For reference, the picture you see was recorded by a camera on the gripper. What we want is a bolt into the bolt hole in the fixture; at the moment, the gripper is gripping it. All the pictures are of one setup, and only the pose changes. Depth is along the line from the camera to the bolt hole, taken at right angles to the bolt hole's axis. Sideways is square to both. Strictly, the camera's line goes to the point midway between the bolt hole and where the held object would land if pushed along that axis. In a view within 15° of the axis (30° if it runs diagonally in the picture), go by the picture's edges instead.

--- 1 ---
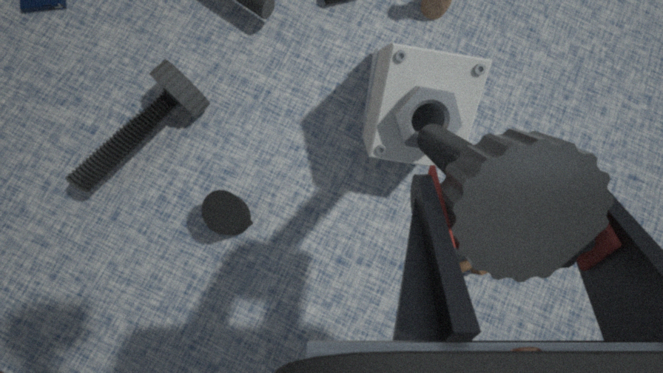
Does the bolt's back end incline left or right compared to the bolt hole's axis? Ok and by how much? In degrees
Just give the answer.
0 degrees
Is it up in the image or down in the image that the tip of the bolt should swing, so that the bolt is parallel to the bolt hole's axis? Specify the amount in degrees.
0 degrees
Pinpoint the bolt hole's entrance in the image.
(429, 120)
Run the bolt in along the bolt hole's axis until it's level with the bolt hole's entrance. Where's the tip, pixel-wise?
(430, 138)

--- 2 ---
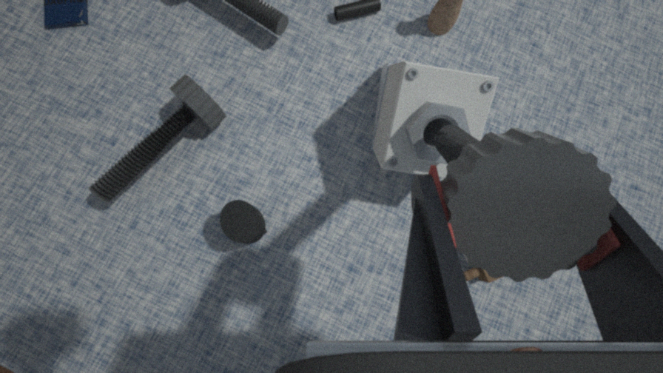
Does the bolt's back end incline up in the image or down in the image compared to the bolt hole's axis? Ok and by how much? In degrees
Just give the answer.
3 degrees down
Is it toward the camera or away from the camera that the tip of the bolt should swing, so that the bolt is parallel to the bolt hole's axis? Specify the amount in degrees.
5 degrees toward
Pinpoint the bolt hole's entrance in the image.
(439, 134)
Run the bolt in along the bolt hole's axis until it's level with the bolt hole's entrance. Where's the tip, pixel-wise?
(444, 137)

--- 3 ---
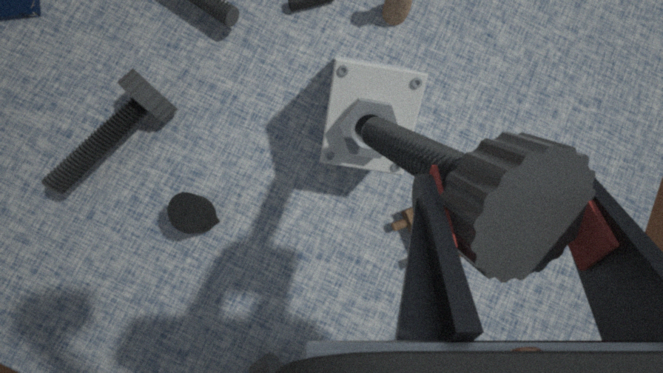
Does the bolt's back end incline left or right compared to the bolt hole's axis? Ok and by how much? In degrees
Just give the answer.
20 degrees right
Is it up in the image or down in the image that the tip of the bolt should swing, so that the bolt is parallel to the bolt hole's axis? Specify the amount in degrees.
1 degree down
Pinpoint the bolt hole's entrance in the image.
(370, 130)
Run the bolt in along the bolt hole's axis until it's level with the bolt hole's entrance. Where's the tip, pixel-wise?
(371, 125)
